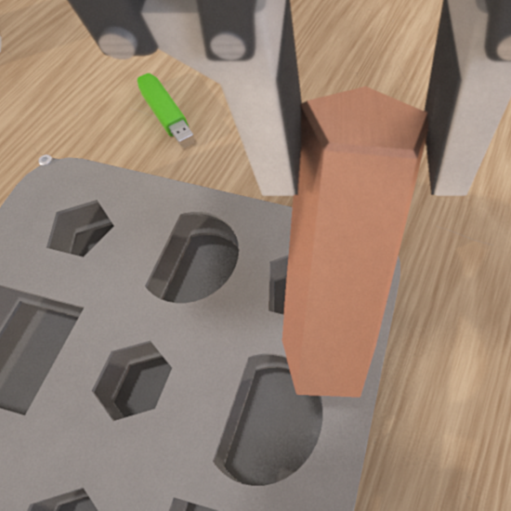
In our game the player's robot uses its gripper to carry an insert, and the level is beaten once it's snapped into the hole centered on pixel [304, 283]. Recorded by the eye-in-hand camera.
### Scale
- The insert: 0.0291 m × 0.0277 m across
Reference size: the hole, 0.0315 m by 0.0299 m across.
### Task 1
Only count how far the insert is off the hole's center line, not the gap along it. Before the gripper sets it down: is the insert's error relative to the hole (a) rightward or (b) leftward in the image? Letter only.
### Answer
a
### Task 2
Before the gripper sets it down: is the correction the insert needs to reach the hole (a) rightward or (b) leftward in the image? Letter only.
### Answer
b
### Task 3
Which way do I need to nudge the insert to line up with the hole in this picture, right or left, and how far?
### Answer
Left, 5.9 mm
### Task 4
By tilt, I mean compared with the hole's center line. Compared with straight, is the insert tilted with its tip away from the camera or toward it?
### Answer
It's tilted with its tip toward the camera.
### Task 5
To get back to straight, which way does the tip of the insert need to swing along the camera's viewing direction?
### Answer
Away from the camera
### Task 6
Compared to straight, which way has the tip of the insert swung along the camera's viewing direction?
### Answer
Toward the camera
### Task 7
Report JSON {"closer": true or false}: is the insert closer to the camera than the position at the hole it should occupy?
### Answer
{"closer": true}
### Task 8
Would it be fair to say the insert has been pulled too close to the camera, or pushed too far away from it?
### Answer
pulled
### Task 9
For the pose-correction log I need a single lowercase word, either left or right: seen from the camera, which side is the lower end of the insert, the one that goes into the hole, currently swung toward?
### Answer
left
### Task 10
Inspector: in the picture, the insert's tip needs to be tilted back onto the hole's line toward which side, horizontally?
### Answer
Right
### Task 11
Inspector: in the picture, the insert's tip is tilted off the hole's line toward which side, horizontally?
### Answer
Left
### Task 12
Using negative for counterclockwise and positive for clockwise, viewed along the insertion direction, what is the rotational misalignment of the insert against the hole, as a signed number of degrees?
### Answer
-13°
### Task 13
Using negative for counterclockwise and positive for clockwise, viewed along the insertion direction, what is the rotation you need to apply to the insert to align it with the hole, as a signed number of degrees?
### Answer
+13°
